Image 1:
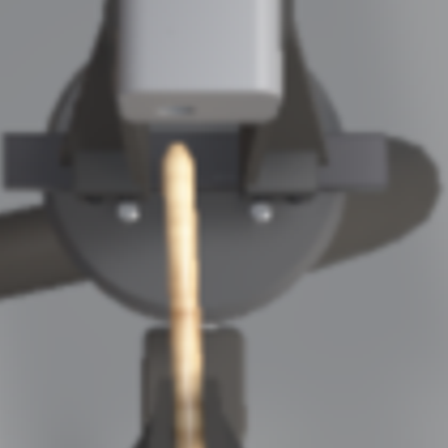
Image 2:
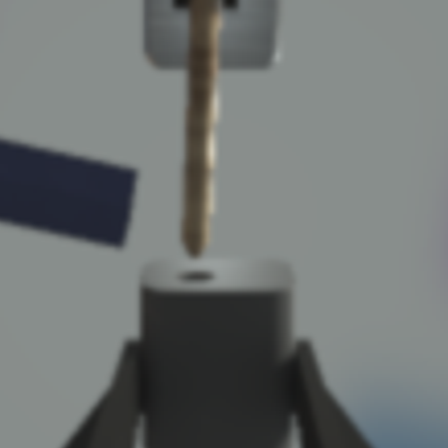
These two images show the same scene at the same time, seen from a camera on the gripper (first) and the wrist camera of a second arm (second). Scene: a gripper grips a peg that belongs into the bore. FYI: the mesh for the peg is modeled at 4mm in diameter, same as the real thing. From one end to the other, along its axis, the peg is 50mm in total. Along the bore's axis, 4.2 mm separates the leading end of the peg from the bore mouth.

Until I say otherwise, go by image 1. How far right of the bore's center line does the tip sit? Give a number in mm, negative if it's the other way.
0.2
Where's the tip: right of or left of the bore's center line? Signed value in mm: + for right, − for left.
0.2
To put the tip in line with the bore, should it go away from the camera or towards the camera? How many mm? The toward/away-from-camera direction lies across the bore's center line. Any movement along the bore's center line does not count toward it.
Can't tell exactly from this view: somewhere between 12.0 mm towards and 1.0 mm towards. A closer look or another angle would help.
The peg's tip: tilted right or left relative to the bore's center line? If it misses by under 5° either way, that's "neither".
neither
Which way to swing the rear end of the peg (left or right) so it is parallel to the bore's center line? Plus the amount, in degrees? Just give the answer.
Left, 3°
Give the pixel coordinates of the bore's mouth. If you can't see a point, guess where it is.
[175, 111]
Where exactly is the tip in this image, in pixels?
[176, 145]
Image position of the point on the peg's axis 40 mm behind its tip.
[188, 414]
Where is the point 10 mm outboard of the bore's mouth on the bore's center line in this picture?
[175, 178]
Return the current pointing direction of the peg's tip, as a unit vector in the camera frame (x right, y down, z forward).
[-0.04, -1.00, 0.08]
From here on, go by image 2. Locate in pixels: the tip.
[194, 256]
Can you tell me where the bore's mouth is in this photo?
[194, 276]
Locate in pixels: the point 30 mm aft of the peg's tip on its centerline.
[203, 45]
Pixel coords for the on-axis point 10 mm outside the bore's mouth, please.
[194, 210]
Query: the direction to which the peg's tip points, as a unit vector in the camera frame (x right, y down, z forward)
[-0.04, 0.96, 0.27]
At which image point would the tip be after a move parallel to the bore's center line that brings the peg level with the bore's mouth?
[194, 284]
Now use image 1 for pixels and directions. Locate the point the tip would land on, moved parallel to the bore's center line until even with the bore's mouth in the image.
[176, 118]
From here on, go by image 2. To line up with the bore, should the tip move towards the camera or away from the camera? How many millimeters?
Hard to tell from this view: somewhere between 2.0 mm towards and 8.0 mm away. A closer look or another angle would help.
